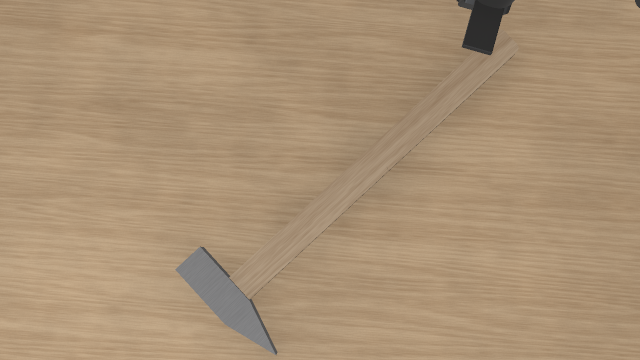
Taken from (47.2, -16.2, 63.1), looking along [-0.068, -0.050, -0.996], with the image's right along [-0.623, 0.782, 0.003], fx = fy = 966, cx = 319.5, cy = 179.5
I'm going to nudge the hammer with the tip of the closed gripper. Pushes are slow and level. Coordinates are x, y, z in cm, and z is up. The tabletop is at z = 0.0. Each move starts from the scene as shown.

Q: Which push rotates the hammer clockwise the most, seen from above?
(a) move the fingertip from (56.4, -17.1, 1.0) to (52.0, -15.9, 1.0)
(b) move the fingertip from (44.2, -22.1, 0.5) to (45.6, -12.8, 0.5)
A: (b)
